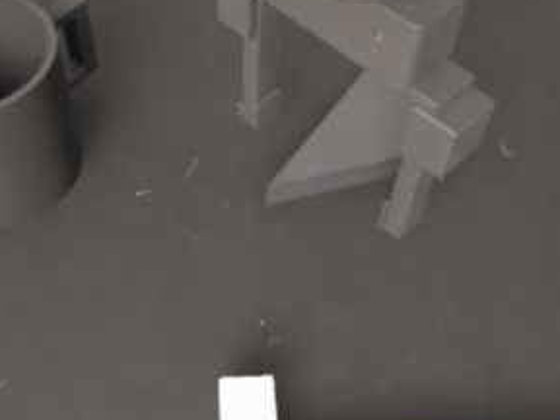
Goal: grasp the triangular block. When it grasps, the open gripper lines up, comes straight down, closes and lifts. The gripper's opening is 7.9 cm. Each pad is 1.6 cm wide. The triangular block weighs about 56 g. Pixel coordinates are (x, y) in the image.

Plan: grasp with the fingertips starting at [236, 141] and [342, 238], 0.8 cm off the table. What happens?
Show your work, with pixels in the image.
Way in: clear.
The fingers overlap it by 0.8 cm from their tips.
Width at the pads: 1.3 cm
Once gripped, the pads press on it about 20° from head-on.
Weight: about 56 g
Center of mass: [370, 135], 5.7 cm horizontally from the middle of where it's gripped
The pads can hold that.
Answer: It's held firmly, and lifts cleanly.
